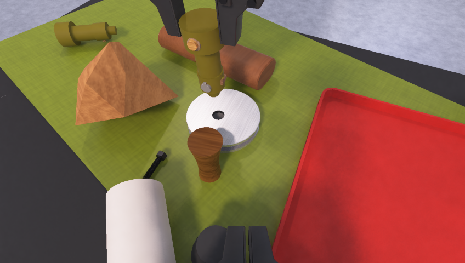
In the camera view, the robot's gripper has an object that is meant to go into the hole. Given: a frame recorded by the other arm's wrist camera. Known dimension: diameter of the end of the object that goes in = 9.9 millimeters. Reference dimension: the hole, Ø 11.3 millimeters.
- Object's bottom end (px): [214, 93]
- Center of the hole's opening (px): [218, 115]
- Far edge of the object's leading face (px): [213, 89]
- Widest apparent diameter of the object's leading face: 11 px
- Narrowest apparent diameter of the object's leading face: 8 px
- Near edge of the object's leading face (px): [214, 97]
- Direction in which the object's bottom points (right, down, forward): [0.06, 0.57, 0.82]
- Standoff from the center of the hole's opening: 0.0265 m
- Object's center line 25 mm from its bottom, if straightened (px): [212, 68]

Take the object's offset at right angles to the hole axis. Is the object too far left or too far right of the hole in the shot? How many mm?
Left, 2.4 mm

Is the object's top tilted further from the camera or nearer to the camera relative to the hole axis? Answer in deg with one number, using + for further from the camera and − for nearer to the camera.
-1

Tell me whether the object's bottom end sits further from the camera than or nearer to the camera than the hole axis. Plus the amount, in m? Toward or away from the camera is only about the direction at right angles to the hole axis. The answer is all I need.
0.0012 m further

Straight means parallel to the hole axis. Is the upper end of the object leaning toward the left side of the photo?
Yes

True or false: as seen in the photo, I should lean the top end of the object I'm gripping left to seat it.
False
